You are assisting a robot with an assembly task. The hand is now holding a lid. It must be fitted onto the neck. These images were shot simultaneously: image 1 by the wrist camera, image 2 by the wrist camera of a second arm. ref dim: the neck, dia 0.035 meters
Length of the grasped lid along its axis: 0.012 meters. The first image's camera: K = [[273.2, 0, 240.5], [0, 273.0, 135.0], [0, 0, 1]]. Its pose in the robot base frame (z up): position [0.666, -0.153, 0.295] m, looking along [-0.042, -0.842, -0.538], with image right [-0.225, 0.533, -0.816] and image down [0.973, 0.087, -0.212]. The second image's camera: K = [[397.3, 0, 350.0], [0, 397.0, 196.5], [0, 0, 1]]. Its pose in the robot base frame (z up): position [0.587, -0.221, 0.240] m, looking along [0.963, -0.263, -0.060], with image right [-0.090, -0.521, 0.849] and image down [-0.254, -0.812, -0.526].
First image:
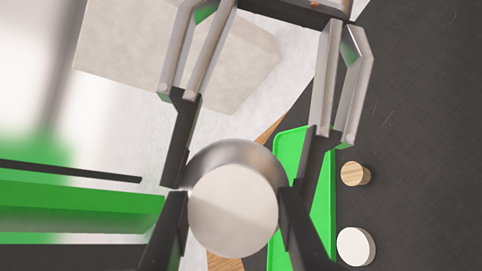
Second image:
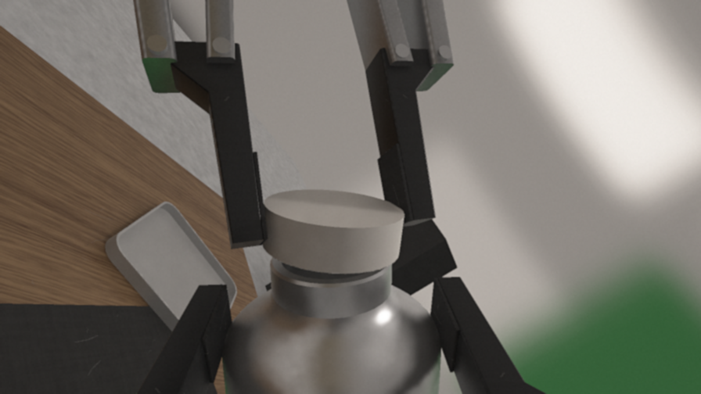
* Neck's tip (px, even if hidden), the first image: (235, 203)
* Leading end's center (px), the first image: (234, 205)
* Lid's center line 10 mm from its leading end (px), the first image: (232, 210)
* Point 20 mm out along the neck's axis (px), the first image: (235, 214)
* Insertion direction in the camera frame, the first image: [-0.03, 0.04, 1.00]
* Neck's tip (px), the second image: (331, 256)
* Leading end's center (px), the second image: (331, 245)
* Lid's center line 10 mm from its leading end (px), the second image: (334, 211)
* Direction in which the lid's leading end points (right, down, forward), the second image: [-0.10, 0.97, 0.23]
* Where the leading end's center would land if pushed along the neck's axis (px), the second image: (331, 256)
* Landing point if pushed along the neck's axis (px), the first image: (234, 204)
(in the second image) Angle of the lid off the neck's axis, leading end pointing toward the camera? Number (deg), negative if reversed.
1
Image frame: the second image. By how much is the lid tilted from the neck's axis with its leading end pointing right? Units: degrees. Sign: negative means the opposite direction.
-6
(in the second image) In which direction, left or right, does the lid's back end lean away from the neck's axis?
Right
